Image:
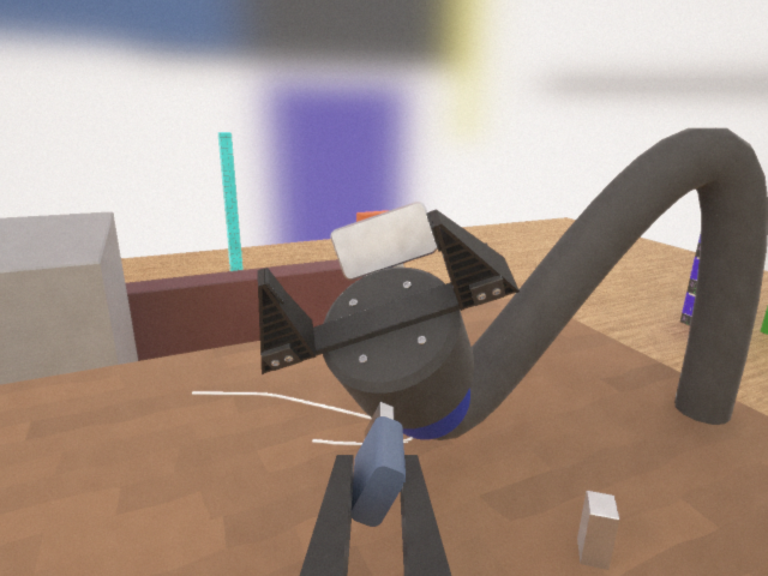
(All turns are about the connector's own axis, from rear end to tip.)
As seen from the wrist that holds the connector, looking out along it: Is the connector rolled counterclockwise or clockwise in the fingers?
clockwise
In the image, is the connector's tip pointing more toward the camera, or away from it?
away
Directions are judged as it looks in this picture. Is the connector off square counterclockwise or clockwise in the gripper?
clockwise
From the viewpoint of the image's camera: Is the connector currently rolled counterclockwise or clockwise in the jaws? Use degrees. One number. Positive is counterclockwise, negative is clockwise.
-25
